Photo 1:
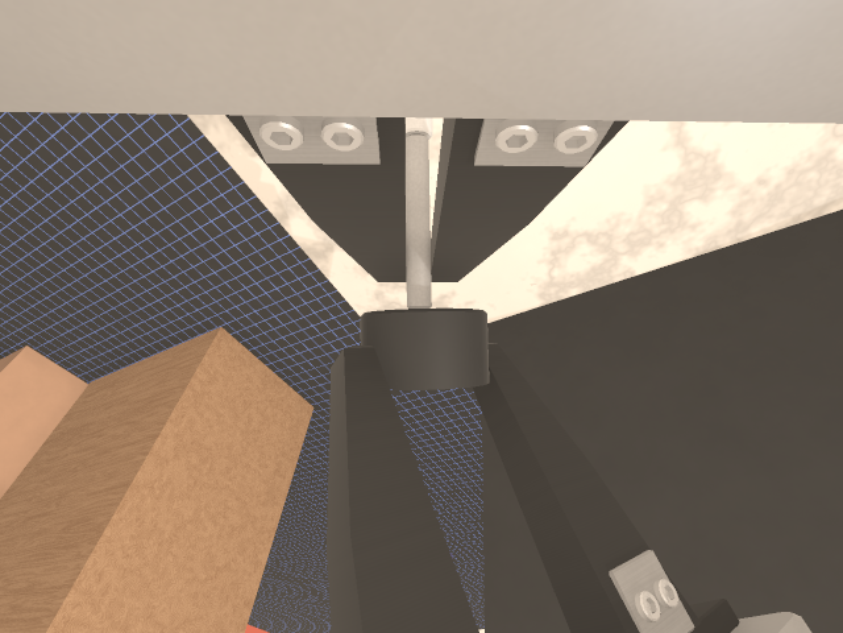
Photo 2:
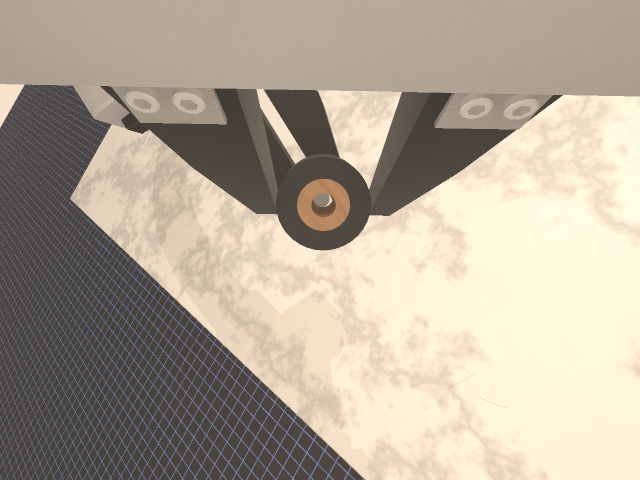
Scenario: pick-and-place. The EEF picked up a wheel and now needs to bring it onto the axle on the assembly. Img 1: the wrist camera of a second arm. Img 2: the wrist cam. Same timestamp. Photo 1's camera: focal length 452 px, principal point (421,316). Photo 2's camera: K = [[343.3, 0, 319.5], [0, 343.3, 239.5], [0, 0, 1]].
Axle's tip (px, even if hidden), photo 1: (419,309)
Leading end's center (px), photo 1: (423,312)
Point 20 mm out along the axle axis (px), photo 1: (420,383)
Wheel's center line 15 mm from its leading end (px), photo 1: (424,368)
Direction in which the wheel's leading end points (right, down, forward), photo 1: [-0.02, -1.00, 0.05]
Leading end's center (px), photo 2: (322,196)
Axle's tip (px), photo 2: (321,199)
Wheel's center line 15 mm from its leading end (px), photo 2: (323,203)
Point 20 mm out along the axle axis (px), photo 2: (322,209)
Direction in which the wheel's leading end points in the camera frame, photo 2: [-0.01, -0.29, 0.96]
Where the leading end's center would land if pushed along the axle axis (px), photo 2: (322,196)
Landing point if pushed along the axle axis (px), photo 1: (423,309)
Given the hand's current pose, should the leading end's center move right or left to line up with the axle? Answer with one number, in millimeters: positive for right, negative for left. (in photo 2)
-0.4
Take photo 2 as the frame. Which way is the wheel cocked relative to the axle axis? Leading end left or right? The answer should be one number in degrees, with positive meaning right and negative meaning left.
0
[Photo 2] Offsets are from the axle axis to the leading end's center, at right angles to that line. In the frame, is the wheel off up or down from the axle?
up
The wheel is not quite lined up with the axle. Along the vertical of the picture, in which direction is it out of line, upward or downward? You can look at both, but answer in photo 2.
Upward
